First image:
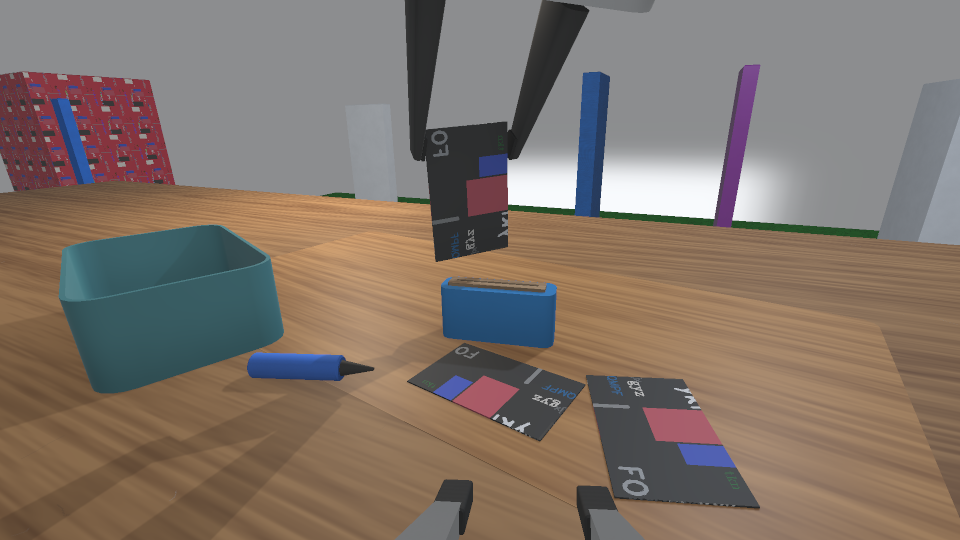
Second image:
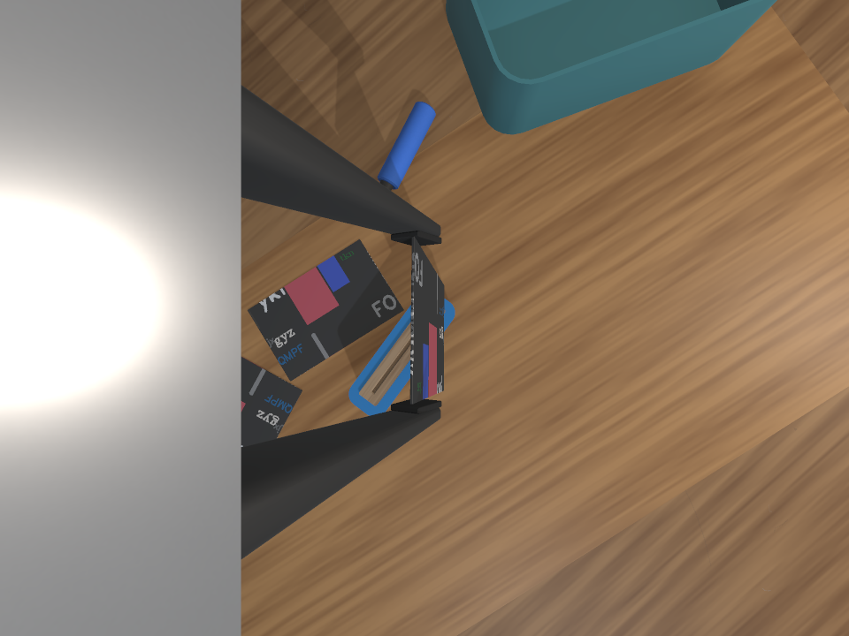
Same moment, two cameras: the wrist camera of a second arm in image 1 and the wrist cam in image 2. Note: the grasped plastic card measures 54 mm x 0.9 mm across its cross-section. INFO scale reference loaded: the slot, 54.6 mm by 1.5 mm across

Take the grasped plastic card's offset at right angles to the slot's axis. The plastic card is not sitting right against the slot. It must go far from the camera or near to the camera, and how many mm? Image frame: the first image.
Near to the camera, by 17 mm.

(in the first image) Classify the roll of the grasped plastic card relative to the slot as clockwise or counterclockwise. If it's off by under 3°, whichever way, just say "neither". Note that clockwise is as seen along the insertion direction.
Counterclockwise

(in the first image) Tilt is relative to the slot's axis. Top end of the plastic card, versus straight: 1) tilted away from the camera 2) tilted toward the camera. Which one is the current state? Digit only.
2

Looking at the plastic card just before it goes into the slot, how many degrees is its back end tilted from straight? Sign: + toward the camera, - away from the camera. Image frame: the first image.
+8.1°

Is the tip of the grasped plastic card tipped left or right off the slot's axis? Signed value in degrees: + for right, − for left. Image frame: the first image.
1.1
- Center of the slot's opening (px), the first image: [496, 282]
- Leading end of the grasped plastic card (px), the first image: [472, 254]
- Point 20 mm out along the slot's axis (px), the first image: [496, 254]
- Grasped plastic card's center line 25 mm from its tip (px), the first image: [471, 220]
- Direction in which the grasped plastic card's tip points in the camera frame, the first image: [0.03, 0.89, 0.46]
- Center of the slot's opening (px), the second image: [402, 352]
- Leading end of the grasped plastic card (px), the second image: [443, 337]
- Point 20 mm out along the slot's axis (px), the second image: [398, 353]
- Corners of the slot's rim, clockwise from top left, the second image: [429, 312], [431, 314], [374, 392], [372, 390]
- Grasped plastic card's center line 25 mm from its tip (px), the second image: [436, 333]
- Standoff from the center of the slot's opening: 15 mm
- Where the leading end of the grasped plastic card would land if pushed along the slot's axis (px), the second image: [443, 337]
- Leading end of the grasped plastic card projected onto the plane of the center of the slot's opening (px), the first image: [473, 274]
